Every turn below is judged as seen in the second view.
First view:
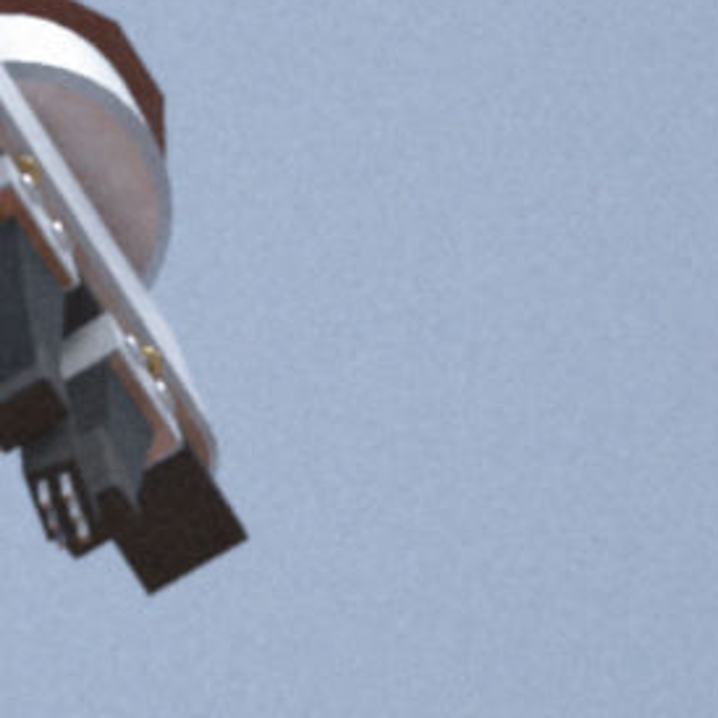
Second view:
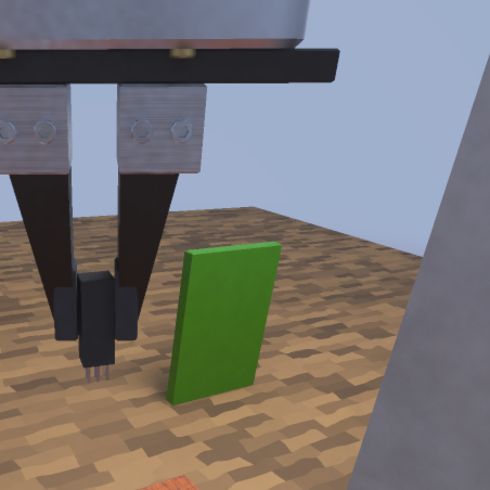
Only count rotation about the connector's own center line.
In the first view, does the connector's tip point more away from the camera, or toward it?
Toward
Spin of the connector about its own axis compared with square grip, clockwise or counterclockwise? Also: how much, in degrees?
13° counterclockwise
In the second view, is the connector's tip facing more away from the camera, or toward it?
Away
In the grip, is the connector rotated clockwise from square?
No
